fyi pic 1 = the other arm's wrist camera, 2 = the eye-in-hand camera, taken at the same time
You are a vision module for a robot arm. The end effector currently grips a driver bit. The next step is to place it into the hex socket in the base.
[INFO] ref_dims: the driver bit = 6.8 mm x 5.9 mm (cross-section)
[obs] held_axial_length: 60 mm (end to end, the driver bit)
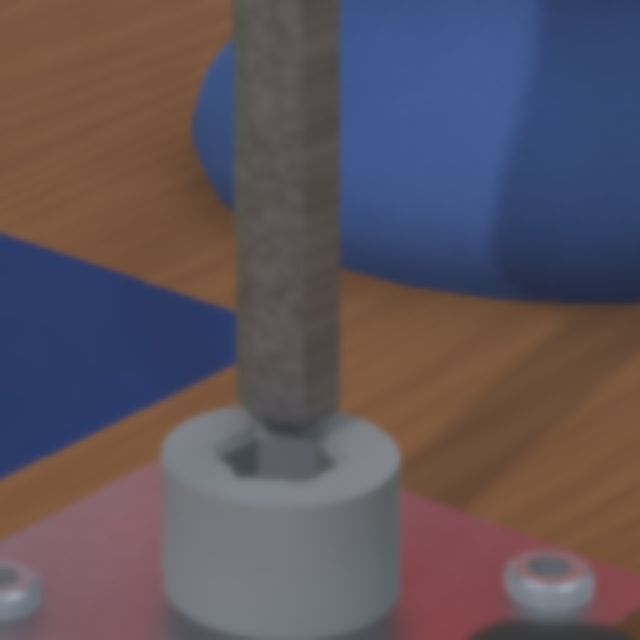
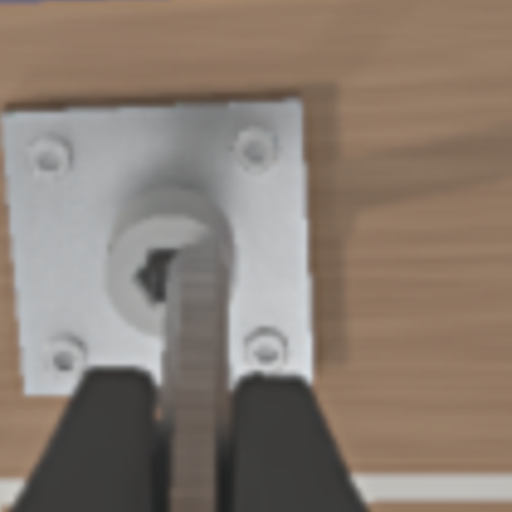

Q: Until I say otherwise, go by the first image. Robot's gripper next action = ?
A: Twist the driver bit 4 deg counterclockwise, as seen from its tail end. Move the driver bit 0.6 mm left and 3.8 mm towards the camera. Then push it straight in.
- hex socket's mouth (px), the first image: [279, 453]
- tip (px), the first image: [288, 408]
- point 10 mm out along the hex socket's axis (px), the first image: [278, 309]
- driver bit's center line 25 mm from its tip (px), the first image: [285, 45]
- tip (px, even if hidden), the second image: [198, 266]
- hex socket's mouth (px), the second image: [170, 278]
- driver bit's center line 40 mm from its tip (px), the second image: [193, 442]
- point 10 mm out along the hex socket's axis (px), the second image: [167, 315]
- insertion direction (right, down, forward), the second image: [0.08, -0.23, 0.97]
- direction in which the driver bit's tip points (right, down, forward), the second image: [0.08, -0.23, 0.97]
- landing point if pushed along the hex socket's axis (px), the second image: [198, 261]
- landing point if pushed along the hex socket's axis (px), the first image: [288, 428]
